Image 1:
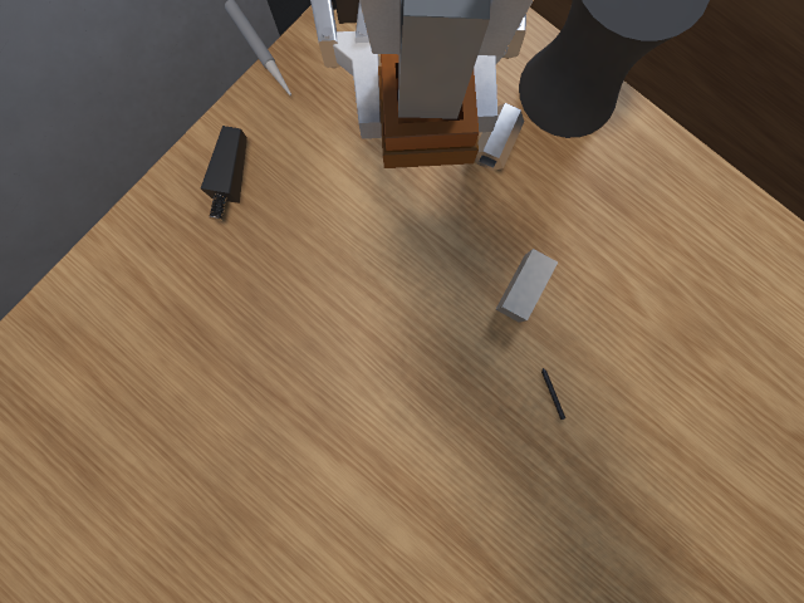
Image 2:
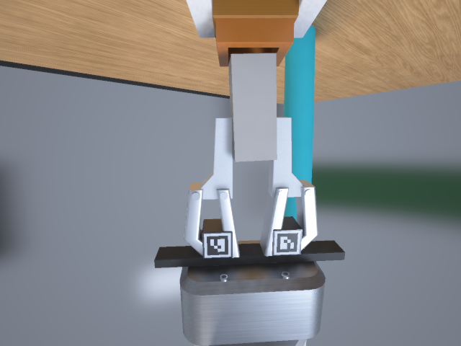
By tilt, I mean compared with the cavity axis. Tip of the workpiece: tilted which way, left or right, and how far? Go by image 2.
2° to the left
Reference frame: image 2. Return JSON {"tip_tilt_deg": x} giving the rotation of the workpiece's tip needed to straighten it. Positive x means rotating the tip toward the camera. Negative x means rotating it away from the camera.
{"tip_tilt_deg": -3}
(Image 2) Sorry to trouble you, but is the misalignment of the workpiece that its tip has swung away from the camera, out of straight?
No
